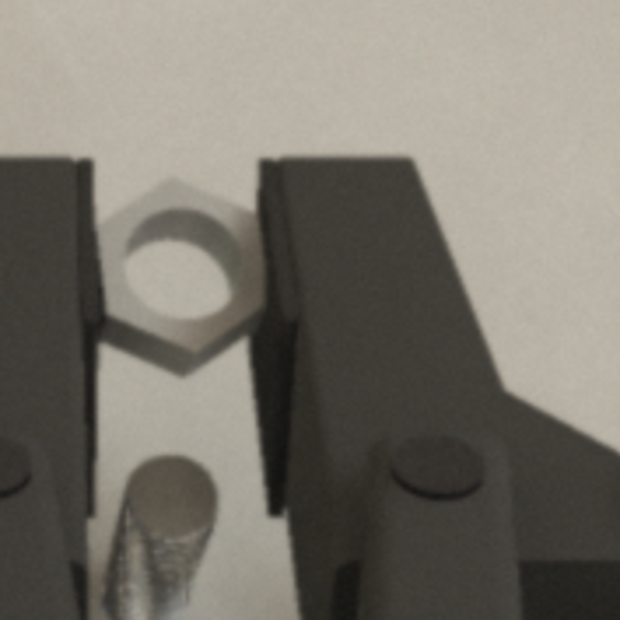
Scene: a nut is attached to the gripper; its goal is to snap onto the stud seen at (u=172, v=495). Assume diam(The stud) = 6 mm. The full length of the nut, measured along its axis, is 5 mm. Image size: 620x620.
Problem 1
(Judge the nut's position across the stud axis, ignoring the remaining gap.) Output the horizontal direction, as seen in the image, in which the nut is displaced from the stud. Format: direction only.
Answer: left
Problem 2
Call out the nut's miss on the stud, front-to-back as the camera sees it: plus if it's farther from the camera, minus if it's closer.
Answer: +9.6 mm
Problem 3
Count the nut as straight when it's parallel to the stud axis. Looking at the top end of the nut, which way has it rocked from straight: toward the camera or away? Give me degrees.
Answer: Toward the camera, 6°
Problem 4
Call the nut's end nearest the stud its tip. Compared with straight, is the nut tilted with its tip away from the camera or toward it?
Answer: It's tilted with its tip away from the camera.
